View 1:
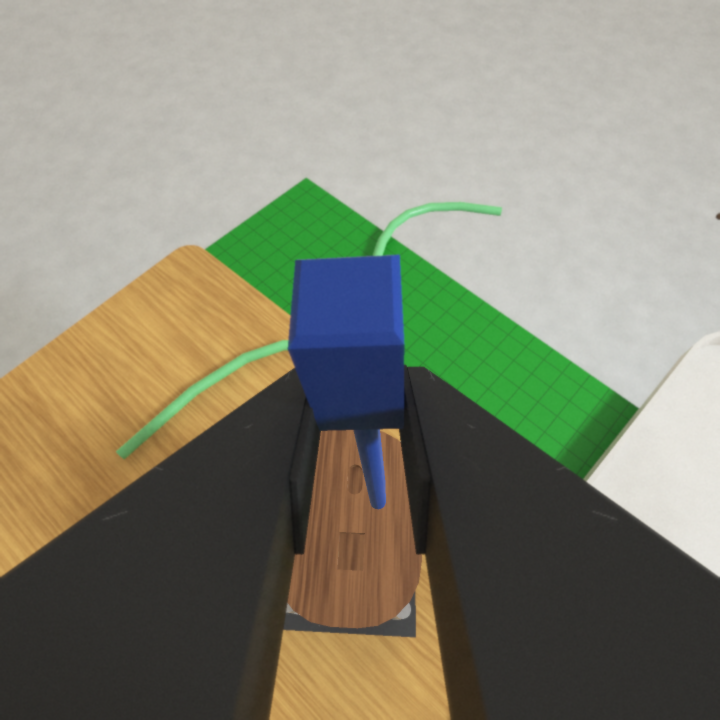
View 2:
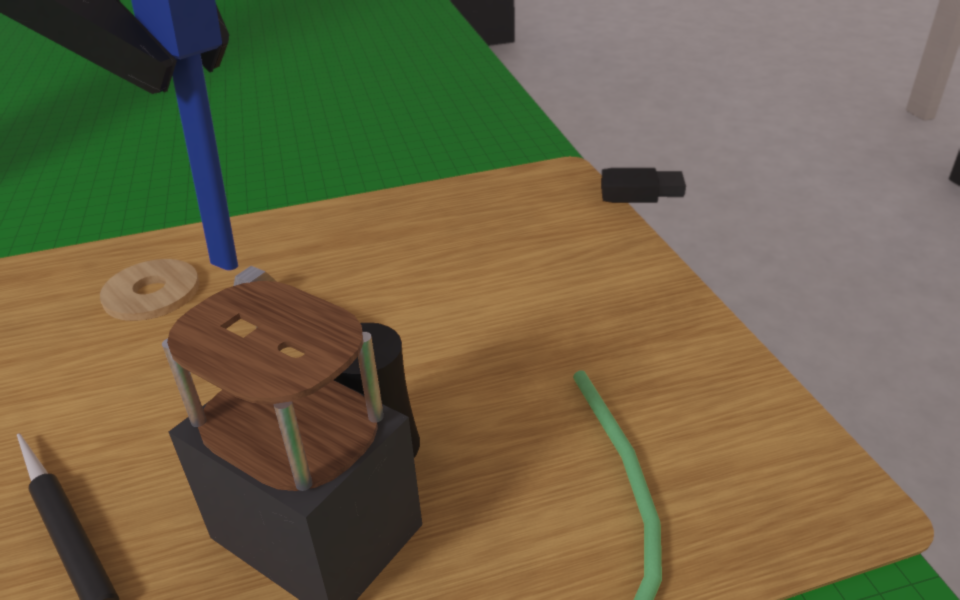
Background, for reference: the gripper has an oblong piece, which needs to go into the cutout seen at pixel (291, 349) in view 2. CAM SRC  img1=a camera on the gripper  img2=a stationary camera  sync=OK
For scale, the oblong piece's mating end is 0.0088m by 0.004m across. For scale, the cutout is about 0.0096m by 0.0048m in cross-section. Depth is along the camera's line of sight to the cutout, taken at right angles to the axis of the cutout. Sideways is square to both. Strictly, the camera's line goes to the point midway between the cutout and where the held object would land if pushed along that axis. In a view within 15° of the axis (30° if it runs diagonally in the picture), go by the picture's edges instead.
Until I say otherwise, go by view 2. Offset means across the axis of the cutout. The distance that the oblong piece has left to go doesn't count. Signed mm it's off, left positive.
11.7 mm

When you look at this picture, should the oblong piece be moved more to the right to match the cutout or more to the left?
right

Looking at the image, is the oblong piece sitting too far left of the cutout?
Yes

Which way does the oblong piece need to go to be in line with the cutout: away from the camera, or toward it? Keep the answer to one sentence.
It needs to go toward the camera.

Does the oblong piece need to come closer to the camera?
Yes.

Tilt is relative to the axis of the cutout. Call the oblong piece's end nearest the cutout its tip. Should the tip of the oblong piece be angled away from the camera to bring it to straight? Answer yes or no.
yes

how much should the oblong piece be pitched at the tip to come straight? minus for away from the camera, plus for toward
-2°

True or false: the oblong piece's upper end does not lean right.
false

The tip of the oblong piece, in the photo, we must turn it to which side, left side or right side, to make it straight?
right

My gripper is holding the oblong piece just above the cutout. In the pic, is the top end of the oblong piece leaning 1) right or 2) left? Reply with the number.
1
